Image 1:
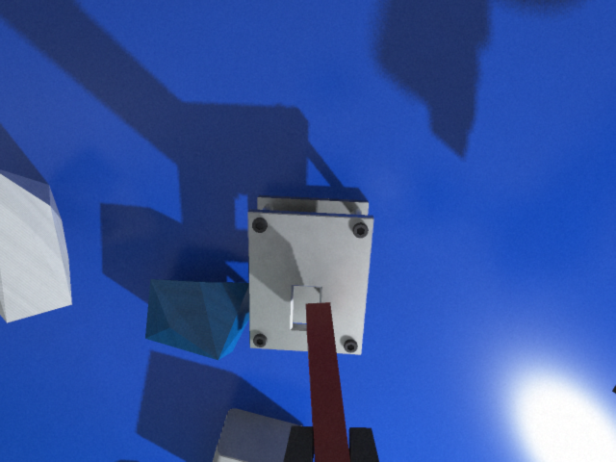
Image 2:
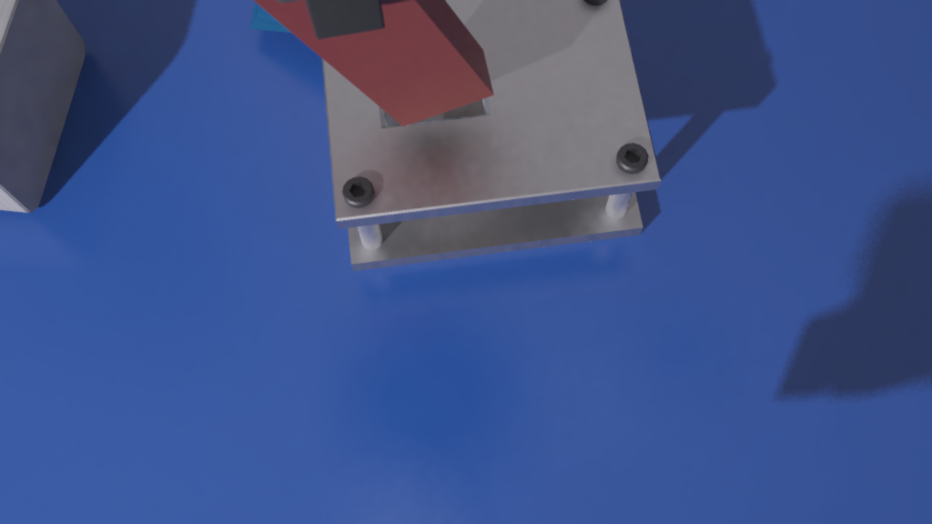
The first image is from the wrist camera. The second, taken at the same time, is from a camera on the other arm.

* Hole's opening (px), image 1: (305, 308)
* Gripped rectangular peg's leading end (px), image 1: (317, 316)
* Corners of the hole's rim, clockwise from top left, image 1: (293, 286), (320, 288), (317, 330), (292, 328)
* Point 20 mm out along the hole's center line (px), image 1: (303, 332)
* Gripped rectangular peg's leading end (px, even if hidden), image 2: (444, 90)
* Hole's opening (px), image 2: (432, 93)
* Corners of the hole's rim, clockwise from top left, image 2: (380, 76), (478, 64), (486, 111), (385, 124)
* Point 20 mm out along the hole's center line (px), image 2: (427, 41)
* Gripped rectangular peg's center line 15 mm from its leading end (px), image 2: (418, 62)
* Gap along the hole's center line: 10.3 mm
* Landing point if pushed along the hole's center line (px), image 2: (446, 115)
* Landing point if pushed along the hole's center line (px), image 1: (318, 305)
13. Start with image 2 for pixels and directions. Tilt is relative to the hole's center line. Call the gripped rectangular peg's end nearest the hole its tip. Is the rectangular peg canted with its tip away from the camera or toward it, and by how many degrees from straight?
Tip away from the camera, 7.8°
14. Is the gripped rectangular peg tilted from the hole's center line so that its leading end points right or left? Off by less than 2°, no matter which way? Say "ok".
Right
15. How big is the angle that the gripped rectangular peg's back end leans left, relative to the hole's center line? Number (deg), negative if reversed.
18.8
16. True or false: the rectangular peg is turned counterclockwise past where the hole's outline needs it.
True
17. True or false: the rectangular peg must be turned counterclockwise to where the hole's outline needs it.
False
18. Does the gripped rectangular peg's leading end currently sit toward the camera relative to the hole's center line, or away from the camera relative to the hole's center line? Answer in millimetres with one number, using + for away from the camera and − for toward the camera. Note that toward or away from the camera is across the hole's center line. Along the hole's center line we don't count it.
-5.8
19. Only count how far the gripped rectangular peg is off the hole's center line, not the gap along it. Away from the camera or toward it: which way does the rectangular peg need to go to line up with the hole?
away
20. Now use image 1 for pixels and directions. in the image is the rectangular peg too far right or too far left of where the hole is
too far right
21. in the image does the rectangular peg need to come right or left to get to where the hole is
left
